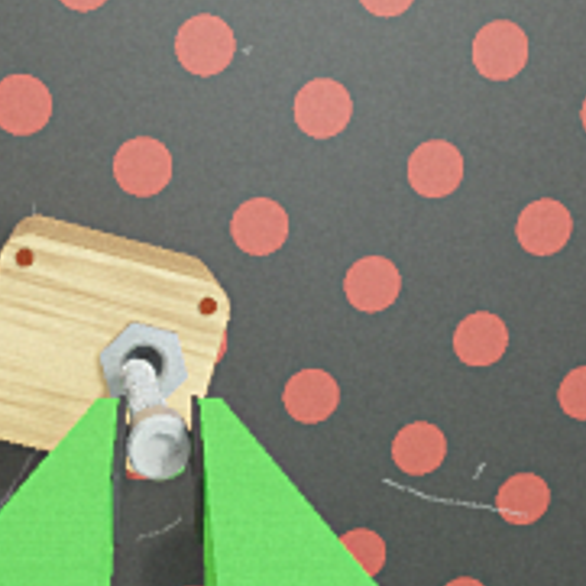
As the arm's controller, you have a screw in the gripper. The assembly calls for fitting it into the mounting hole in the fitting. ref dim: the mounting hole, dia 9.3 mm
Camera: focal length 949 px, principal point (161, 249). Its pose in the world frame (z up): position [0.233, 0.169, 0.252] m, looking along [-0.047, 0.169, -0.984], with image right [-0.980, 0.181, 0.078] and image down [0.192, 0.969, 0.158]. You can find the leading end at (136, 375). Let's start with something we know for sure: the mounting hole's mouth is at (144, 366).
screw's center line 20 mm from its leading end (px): (146, 405)
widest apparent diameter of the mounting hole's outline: 40 px
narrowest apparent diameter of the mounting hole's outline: 38 px
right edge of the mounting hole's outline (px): (163, 362)
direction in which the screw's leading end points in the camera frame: [-0.13, -0.18, 0.98]
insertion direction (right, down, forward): [-0.08, -0.16, 0.98]
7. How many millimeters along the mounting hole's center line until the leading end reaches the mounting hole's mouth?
Hard to tell from this far: probably 0 to 20 mm. A closer look would help.
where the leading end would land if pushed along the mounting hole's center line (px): (135, 366)
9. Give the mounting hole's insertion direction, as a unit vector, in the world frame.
[0.00, 0.00, -1.00]
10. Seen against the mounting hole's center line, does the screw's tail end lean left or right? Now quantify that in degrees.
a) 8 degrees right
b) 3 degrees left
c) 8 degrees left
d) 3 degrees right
d
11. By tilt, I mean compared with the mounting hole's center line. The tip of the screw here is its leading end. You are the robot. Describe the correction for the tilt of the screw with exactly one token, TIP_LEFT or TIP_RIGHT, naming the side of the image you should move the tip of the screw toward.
TIP_RIGHT
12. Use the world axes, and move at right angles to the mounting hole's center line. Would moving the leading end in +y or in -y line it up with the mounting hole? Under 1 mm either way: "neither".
neither
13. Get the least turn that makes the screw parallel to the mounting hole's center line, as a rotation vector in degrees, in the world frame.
[2, 3, 0]
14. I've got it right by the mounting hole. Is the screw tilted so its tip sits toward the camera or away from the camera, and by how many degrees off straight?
Tip toward the camera, 2°
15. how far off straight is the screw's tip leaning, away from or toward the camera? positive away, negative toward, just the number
-2°
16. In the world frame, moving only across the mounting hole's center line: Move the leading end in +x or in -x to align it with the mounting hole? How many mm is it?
2.1 mm -x
